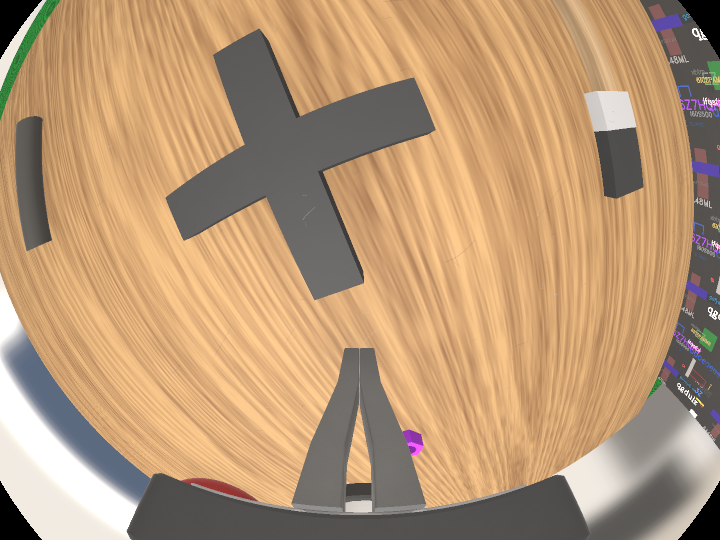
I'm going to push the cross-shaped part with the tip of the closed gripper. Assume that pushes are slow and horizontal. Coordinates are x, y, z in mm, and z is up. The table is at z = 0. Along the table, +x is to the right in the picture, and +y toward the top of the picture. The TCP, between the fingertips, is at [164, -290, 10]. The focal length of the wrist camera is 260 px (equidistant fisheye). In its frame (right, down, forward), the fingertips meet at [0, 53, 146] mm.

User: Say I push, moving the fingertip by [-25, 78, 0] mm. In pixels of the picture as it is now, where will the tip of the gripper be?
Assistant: [306, 228]

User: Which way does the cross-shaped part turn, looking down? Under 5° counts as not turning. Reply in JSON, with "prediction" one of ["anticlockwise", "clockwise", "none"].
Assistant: {"prediction": "none"}

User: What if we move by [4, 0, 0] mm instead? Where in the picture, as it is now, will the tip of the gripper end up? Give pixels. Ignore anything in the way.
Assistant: [366, 360]

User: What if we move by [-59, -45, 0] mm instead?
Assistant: [277, 403]
